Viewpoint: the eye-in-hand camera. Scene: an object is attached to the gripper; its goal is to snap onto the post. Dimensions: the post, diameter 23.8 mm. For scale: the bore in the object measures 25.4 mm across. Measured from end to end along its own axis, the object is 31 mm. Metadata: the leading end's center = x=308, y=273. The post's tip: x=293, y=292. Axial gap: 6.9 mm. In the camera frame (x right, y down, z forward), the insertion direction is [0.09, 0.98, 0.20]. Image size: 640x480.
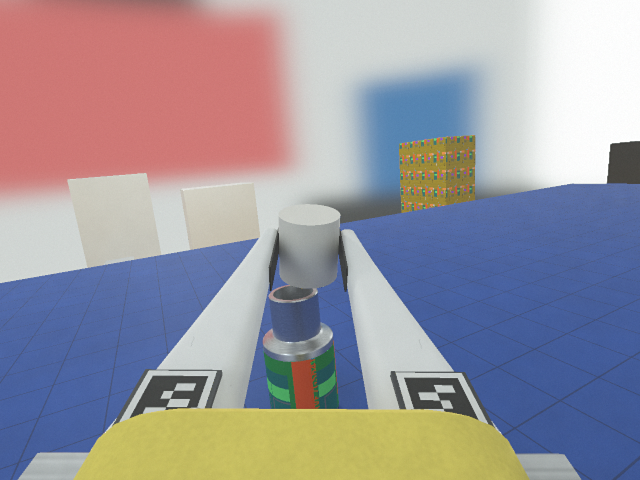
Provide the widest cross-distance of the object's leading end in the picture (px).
57
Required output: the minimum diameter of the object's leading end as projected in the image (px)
29
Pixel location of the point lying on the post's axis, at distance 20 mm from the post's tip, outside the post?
x=288, y=252
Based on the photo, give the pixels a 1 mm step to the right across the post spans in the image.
2.1
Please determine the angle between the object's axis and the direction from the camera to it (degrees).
60
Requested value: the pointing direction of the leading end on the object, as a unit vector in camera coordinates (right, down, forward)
[-0.02, 0.92, 0.40]
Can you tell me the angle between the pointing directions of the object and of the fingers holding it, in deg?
90
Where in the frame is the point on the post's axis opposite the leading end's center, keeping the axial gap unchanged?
x=291, y=278
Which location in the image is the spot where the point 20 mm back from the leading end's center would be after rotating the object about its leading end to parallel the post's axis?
x=304, y=234
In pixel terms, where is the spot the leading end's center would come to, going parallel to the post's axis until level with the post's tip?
x=309, y=286
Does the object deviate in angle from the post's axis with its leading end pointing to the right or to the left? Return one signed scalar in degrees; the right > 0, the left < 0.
-5
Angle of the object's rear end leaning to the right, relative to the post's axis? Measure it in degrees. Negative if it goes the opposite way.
5
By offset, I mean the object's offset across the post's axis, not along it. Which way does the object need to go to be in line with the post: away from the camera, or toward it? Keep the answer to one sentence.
It needs to go toward the camera.
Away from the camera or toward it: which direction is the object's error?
Away from the camera.
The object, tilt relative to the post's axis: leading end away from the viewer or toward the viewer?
away
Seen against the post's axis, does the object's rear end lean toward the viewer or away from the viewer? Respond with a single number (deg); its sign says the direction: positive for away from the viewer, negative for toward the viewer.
-12
